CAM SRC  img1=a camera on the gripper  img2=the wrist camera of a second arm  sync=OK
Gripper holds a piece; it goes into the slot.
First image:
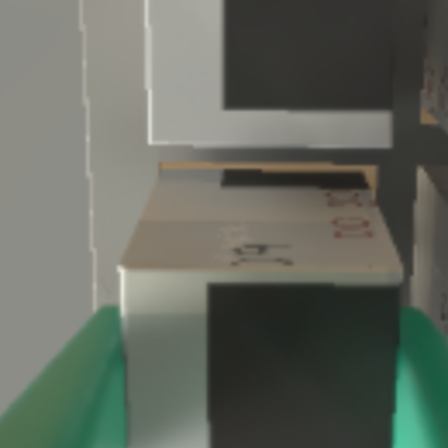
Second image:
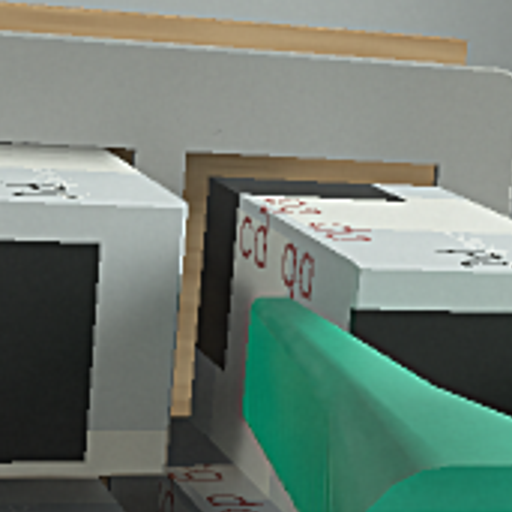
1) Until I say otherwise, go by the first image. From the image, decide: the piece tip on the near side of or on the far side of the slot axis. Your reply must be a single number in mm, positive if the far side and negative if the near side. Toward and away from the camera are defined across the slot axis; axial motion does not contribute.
-1.2
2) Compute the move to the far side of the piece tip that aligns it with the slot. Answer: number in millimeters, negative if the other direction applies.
1.2
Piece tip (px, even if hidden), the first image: (262, 265)
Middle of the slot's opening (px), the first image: (267, 268)
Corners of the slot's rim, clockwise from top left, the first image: (159, 162), (377, 165), (368, 367), (164, 366)
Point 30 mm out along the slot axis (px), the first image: (268, 323)
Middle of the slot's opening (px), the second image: (304, 289)
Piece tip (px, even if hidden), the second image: (314, 301)
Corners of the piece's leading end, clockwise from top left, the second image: (211, 179), (434, 190), (411, 414), (192, 414)
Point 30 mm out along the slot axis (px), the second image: (376, 338)
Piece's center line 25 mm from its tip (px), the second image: (375, 342)
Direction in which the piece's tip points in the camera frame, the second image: [-0.39, -0.23, 0.89]
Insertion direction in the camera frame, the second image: [-0.39, -0.23, 0.89]
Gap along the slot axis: 2.1 mm
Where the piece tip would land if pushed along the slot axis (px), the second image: (309, 297)
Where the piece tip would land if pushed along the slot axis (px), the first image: (262, 262)
